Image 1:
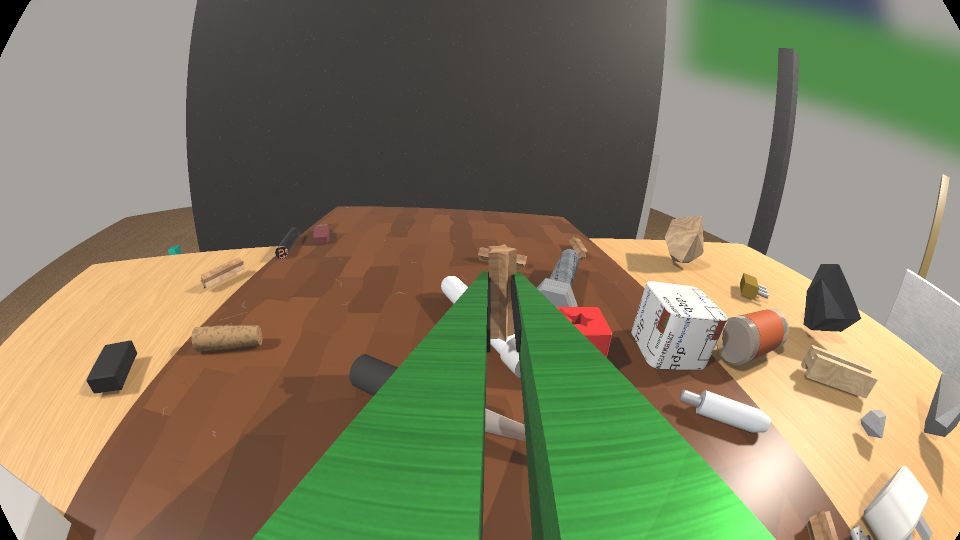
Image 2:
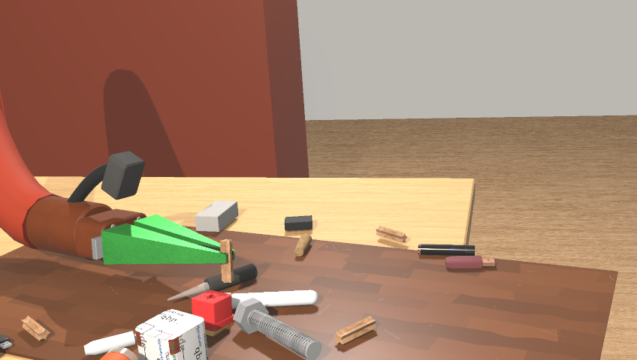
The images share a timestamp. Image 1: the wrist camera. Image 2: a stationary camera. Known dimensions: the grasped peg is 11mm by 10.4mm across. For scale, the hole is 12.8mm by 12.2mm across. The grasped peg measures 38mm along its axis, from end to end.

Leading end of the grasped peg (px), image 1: [501, 334]
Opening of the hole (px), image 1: [580, 319]
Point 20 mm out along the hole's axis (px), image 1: [585, 280]
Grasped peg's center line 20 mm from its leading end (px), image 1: [501, 293]
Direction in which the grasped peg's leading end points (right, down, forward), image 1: [0.02, 0.90, 0.44]
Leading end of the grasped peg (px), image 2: [227, 281]
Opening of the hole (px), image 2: [211, 296]
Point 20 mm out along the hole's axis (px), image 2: [210, 274]
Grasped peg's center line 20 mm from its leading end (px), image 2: [226, 260]
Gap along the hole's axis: 0.3 mm
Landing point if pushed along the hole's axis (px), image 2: [227, 281]
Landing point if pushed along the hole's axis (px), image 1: [501, 335]
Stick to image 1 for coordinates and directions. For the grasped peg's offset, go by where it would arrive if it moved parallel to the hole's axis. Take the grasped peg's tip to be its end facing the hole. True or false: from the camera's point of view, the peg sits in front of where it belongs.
True
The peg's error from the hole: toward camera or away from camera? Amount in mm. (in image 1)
Toward camera, 18.7 mm.
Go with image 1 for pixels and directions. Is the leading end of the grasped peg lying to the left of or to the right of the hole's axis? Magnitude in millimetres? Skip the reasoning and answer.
34.1 mm left
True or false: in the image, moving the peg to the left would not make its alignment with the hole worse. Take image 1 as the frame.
False
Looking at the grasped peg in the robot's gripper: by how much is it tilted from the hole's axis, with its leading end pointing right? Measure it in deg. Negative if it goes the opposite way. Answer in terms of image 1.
1
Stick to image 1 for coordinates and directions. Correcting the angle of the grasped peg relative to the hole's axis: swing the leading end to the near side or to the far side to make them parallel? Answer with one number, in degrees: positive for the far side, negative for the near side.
-1
